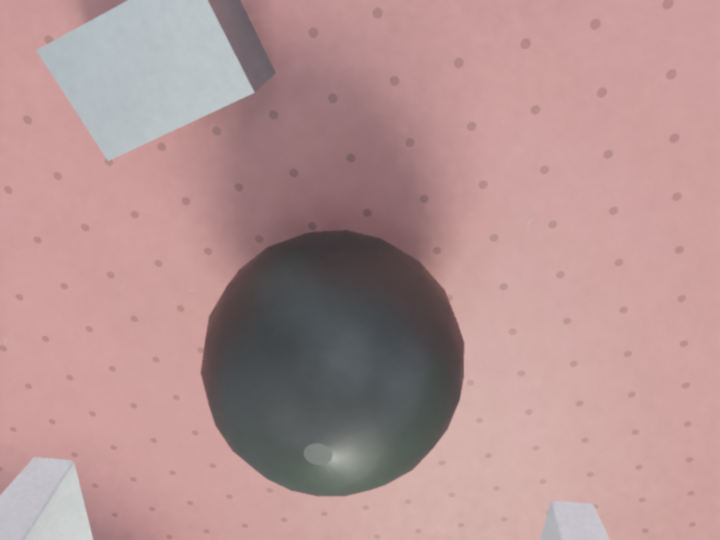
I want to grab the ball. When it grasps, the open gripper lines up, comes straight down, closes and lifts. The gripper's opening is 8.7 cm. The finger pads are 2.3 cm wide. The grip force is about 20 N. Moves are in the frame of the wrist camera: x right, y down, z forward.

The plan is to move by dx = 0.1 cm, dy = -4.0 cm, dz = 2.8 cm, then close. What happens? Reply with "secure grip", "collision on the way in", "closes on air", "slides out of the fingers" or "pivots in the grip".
slides out of the fingers
